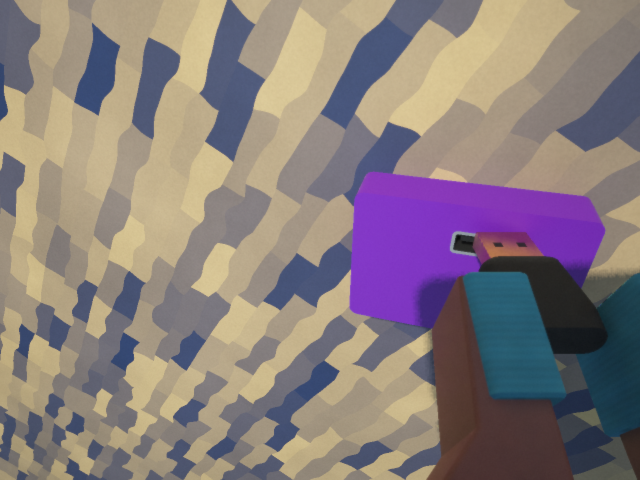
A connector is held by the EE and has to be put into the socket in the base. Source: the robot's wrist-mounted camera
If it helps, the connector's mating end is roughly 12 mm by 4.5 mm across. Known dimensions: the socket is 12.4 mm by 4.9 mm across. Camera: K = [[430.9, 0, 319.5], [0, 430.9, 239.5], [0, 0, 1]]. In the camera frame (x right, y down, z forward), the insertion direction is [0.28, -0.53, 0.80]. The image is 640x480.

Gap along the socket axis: 1.8 mm

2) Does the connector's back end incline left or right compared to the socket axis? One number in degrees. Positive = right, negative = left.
15.7

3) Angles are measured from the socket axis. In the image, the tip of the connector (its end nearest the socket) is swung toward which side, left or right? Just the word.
left
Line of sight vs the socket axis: 32.5°

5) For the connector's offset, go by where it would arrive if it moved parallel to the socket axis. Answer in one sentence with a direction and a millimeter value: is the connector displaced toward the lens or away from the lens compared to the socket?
It is displaced 2.6 mm toward the lens.
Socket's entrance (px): [480, 245]
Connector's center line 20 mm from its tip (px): [533, 293]
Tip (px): [498, 239]
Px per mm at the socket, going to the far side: 3.4
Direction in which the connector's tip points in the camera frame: [0.00, -0.54, 0.84]
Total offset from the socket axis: 5.1 mm
